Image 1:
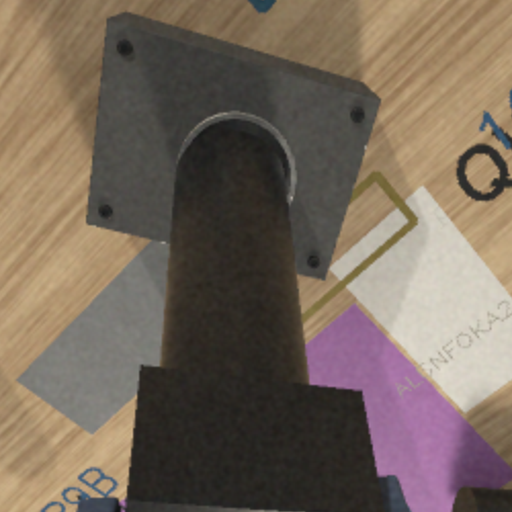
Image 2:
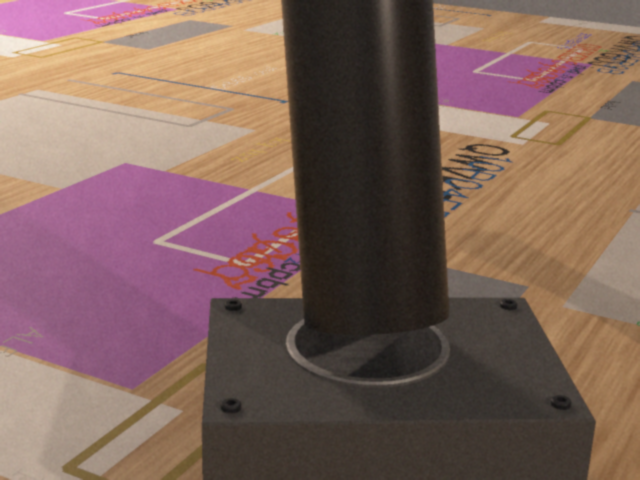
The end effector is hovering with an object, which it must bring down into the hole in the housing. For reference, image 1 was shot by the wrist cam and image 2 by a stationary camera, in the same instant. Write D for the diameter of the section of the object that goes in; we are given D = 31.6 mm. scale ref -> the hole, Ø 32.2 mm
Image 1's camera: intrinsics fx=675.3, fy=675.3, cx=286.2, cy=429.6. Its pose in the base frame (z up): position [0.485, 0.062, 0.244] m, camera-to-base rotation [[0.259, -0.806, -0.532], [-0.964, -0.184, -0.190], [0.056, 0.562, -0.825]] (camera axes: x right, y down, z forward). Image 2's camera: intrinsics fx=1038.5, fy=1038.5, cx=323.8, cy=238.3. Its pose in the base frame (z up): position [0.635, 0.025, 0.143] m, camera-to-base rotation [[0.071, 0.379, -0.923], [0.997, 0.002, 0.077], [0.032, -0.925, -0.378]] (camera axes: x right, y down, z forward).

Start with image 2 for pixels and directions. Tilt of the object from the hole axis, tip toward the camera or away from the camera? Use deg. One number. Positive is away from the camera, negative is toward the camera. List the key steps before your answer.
If it were straight, the object would be seen about 64° from end-on
It's seen about 78° from end-on
Its rear end leans 78 - 64 = 14° away from the camera, so its tip points toward the camera
Final answer: -14

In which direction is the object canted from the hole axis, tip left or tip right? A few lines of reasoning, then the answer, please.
Tip at (376, 318)
50 mm back along its center line: (362, 85)
If it were straight, that would be at (389, 92)
The difference has a component of 28.1 px left
At about 4.9 px/mm, that's 28.1 / 4.9 = 5.7 mm
Its rear end leans asin(5.7 / 50) = 7° that way, so its tip points right
Final answer: Right

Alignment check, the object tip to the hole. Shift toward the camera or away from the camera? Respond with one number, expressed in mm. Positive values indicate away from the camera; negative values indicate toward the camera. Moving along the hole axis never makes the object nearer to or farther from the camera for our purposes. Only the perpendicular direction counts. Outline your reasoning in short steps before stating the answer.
Image 2: tip at (376, 318), hole at (368, 341)
Image 1: tip at (230, 183), hole at (236, 178)
Let g be the gap along the axis, d the offset away from image 2's camera, and s the offset to the right in image 2
s ≈ 1.6 mm
In image 2 it looks 5.2 mm out along the axis: 0.89 g + 0.47 d = 5.2
In image 1 it looks 1.4 mm out along the axis: 0.24 g + 0.92 d - 0.32 s = 1.4
Solving: g = 5.5 mm, d = 0.6 mm
Final answer: -0.6
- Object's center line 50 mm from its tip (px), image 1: (232, 293)
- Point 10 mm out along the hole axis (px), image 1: (236, 187)
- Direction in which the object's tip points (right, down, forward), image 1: [-0.06, -0.76, 0.64]
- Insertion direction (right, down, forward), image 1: [-0.06, -0.56, 0.83]
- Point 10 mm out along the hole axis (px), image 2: (370, 300)
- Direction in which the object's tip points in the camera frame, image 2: [0.07, 0.99, 0.13]
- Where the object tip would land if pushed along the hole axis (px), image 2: (375, 340)
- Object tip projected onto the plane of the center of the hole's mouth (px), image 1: (230, 178)
